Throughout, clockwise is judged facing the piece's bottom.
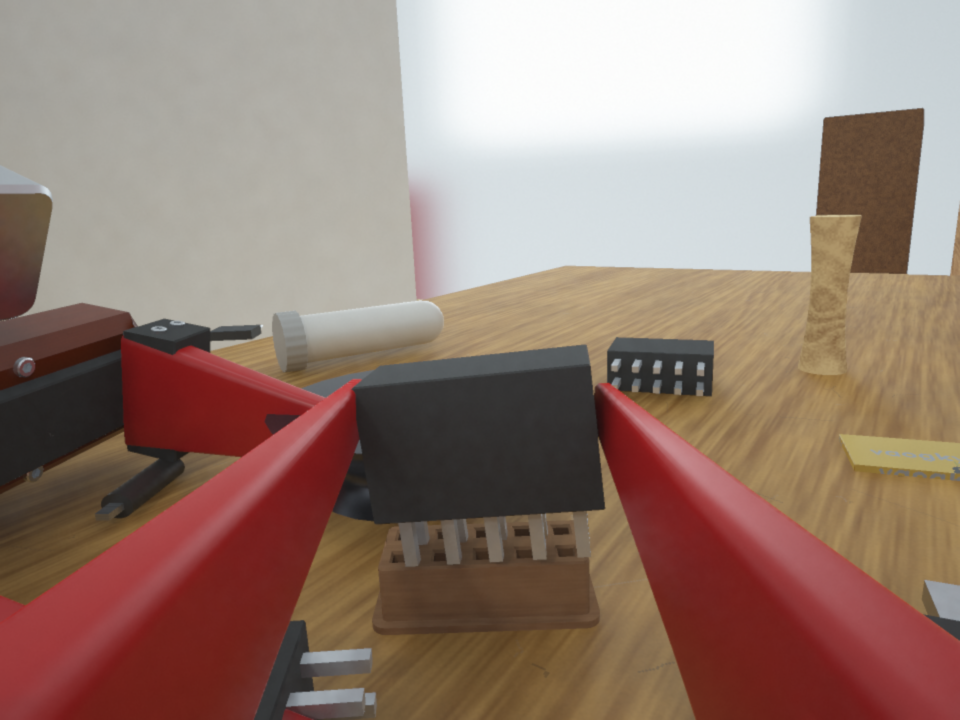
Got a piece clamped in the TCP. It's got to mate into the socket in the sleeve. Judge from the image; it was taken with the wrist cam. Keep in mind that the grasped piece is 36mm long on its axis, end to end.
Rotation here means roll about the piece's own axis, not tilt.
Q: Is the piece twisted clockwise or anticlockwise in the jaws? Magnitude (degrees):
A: 7° anticlockwise
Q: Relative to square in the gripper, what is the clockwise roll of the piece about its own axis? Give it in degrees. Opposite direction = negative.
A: -7
